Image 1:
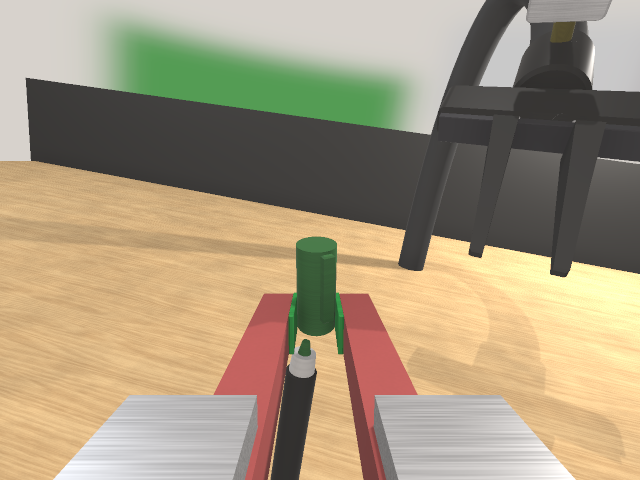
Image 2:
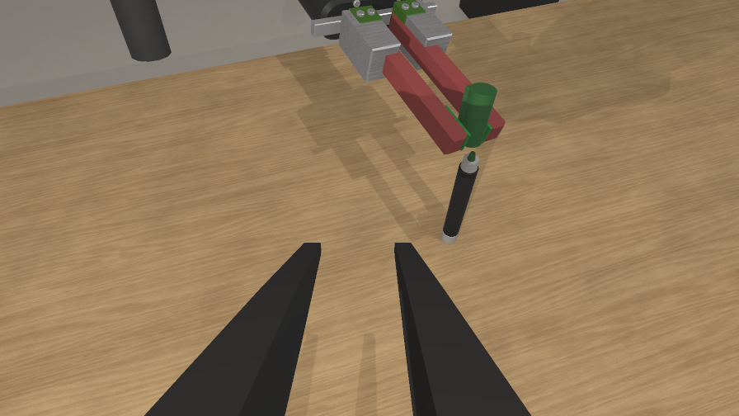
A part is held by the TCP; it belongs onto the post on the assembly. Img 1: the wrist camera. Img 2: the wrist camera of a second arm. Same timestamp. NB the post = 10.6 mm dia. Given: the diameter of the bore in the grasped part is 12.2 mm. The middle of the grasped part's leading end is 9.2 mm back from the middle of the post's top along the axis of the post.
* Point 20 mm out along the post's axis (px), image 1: (313, 295)
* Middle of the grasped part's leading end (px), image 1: (316, 324)
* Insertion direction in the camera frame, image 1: [-0.15, 0.96, 0.25]
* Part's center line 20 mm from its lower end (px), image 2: (477, 111)
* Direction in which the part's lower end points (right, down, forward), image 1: [-0.01, 0.93, 0.38]
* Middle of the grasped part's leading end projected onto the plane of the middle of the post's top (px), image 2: (466, 151)
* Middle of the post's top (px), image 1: (306, 341)
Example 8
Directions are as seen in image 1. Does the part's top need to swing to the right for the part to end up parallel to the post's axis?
Yes
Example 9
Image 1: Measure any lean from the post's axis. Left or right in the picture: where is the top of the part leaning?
Left
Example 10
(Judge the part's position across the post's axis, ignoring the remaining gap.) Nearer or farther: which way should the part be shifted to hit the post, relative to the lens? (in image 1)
Farther
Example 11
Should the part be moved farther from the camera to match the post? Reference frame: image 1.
Yes
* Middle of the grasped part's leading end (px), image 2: (469, 140)
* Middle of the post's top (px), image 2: (472, 152)
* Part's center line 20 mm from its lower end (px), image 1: (316, 278)
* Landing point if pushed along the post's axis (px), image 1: (312, 345)
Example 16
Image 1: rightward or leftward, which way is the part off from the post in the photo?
rightward
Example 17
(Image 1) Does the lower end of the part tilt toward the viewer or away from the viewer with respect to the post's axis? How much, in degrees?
8 deg away
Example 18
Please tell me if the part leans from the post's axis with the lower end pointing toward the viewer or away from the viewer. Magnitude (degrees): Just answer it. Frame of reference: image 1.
8 deg away
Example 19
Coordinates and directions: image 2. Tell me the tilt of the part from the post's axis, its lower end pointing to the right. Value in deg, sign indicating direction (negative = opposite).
0
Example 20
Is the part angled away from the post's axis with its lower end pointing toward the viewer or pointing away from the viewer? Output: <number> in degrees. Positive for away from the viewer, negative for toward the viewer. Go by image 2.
-11
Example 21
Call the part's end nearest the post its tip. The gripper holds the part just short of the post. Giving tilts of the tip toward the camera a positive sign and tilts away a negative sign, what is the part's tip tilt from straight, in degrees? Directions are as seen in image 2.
+11°
